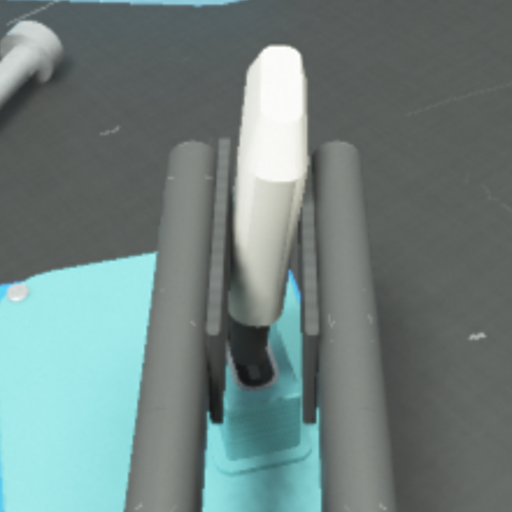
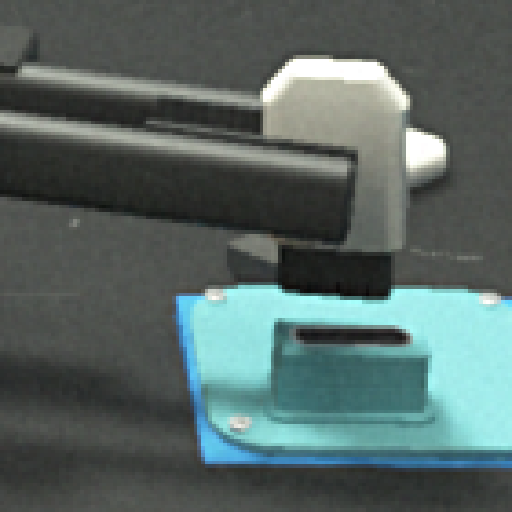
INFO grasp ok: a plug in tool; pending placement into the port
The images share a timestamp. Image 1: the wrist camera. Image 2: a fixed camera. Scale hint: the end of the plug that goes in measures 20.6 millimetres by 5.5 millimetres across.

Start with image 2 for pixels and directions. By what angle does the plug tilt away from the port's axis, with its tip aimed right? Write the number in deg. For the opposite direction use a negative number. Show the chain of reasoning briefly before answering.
Tip at (335,290)
30 mm back along its center line: (335,152)
If it were straight, that would be at (349,144)
The difference has a component of 13.0 px left
At about 5.72 px/mm, that's 13.0 / 5.72 = 2.3 mm
Its back end leans asin(2.3 / 30) = 4° that way, so its tip points right
Final answer: 4

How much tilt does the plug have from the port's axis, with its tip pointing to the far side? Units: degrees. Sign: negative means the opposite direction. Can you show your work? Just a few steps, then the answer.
Tip at (335,290)
30 mm back along its center line: (335,152)
If it were straight, that would be at (349,144)
The difference has a component of 7.5 px to the near side
At about 2.55 px/mm, that's 7.5 / 2.55 = 2.9 mm
Its back end leans asin(2.9 / 30) = 6° that way, so its tip points to the far side
Final answer: 6

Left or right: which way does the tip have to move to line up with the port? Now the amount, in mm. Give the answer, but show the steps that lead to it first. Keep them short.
Tip at (335,290), port at (351,336)
Gap along the axis ≈ 9.7 mm
Pushed straight in, it lands at (330,335)
Its miss has a component of 20.9 px left
Scale that way ≈ 5.51 px/mm
Offset = 20.9 / 5.51 = 3.8 mm
Final answer: 3.8 mm right

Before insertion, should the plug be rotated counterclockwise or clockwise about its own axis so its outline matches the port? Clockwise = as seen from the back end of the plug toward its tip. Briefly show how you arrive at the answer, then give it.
Across its tip, its midline runs from (278,285) to (392,295)
Matched to the port, that would run from (278,294) to (391,286)
So it's rolled about 15° clockwise
Final answer: Counterclockwise
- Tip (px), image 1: (248,313)
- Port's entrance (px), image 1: (244,337)
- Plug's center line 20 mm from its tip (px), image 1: (261,225)
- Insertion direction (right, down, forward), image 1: [0.00, 0.83, 0.56]
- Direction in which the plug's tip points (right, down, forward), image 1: [-0.11, 0.78, 0.61]
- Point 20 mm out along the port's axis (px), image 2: (361,241)
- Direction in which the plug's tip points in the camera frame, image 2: [0.09, 0.85, 0.52]
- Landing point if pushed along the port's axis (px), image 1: (249,354)

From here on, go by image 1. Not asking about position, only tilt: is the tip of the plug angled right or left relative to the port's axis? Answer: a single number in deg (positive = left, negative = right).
6

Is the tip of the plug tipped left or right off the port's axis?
Left

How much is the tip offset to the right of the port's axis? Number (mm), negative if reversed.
0.8

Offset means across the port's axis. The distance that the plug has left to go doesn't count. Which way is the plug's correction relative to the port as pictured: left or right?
Left
